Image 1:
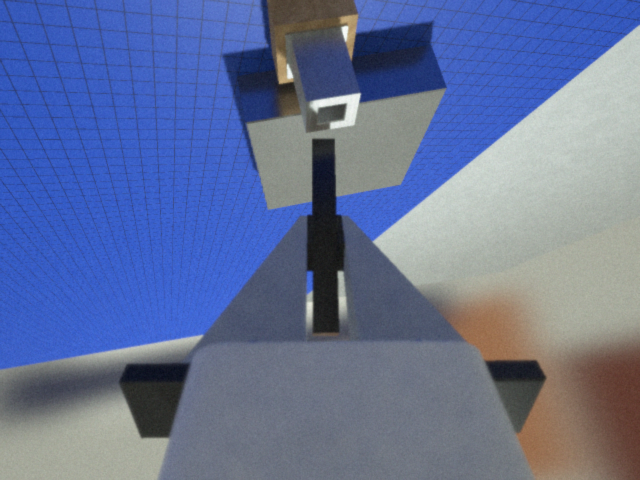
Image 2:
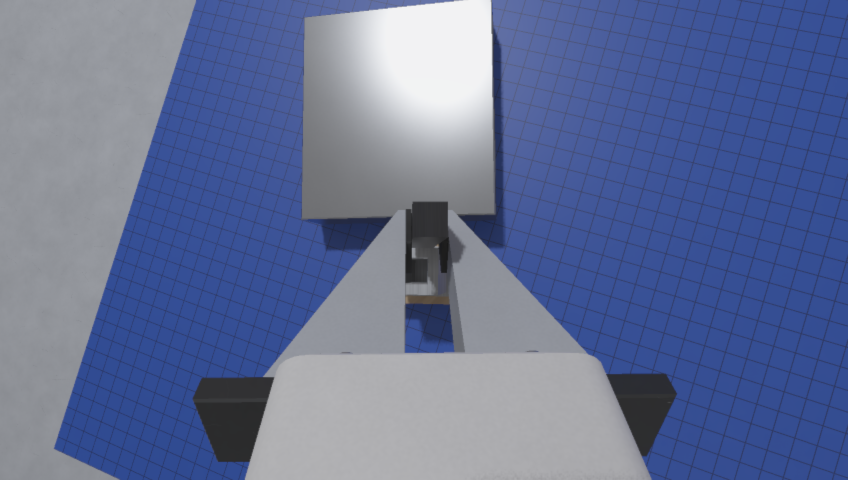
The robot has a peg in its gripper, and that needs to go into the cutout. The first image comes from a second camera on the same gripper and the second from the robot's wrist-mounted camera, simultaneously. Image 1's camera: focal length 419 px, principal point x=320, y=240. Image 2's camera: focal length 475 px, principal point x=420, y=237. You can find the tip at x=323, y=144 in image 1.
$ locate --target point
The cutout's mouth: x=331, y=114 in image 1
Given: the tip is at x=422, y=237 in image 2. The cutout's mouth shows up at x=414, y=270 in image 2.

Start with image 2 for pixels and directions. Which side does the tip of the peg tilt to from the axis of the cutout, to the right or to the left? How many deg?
Left, 12°
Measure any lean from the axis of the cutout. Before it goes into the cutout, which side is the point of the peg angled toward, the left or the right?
It's angled toward the left.
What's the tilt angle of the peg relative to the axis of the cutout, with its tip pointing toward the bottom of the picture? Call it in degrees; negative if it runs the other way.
-1
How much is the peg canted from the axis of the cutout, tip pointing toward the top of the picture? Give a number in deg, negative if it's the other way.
+1
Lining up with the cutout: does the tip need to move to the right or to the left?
Left
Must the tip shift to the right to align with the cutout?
No
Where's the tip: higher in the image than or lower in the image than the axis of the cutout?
Higher
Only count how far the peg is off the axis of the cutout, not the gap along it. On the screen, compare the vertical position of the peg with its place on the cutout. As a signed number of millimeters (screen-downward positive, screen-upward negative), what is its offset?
-14 mm
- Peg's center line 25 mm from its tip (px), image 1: x=323, y=200
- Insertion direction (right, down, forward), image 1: [-0.21, -0.93, 0.29]
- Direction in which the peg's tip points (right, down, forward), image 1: [-0.01, -0.95, 0.32]
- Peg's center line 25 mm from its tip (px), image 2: x=423, y=233
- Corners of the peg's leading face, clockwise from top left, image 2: x=411, y=226, x=433, y=226, x=433, y=248, x=411, y=248
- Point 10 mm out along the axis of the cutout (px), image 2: x=410, y=270
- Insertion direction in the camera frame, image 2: [0.18, 0.07, 0.98]
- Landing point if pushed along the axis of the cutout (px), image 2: x=423, y=237
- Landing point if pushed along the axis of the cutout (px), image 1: x=320, y=136
